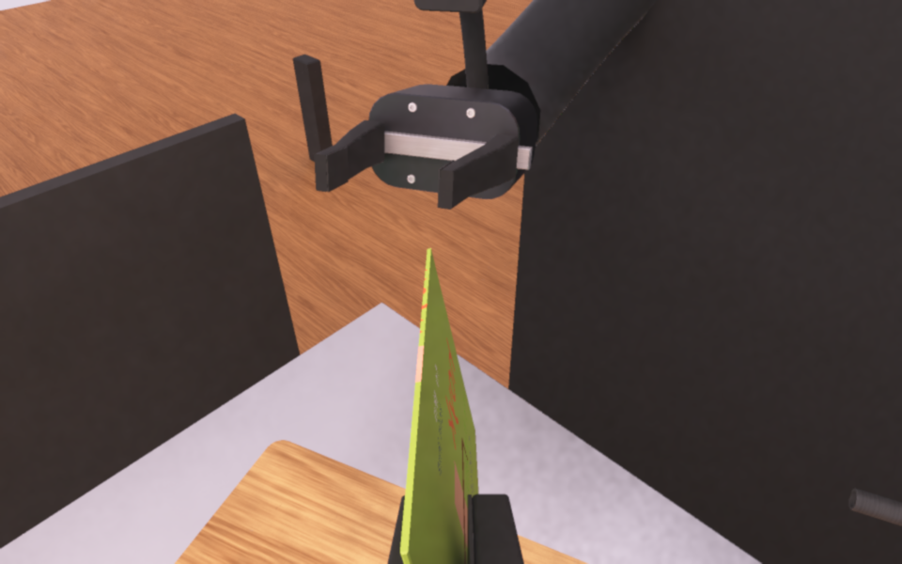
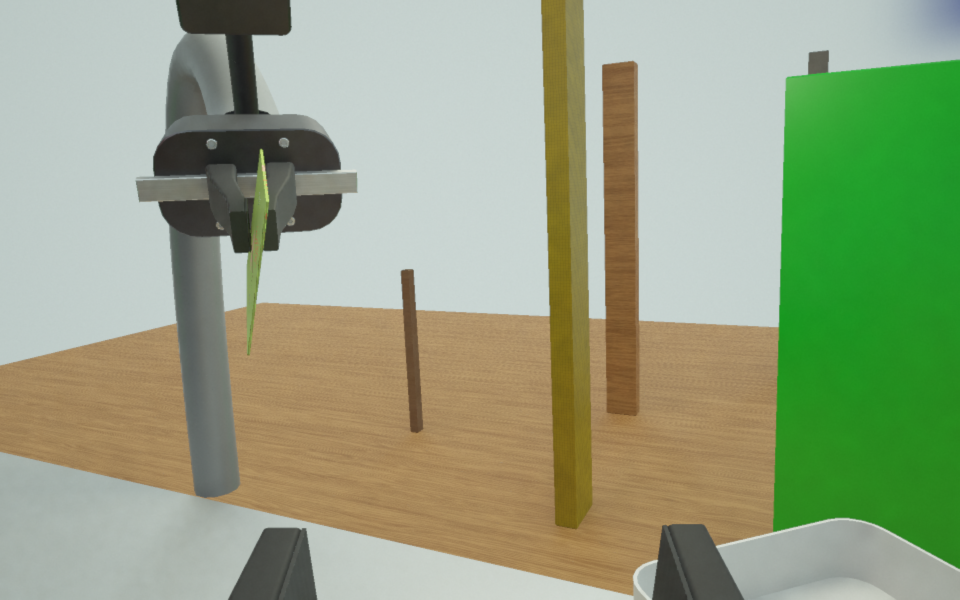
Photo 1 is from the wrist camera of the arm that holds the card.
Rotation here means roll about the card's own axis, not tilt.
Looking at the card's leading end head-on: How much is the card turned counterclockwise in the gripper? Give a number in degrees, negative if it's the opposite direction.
-11.4
